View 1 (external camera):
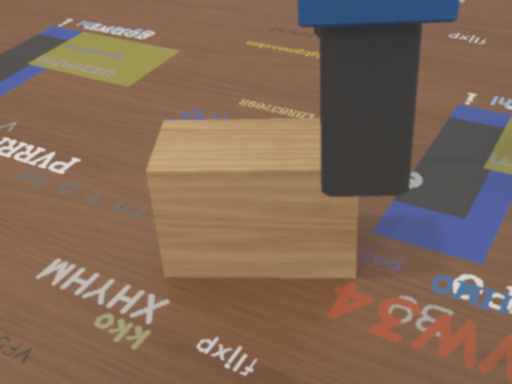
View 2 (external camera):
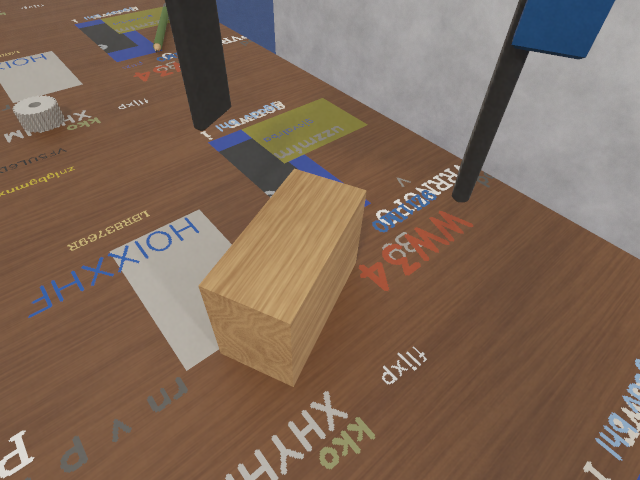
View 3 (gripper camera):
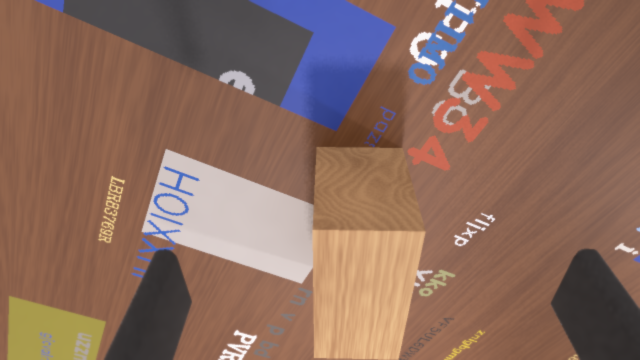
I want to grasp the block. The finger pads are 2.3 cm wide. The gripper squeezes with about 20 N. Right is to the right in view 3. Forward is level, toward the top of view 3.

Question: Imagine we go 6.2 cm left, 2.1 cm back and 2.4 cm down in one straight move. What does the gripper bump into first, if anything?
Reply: The block
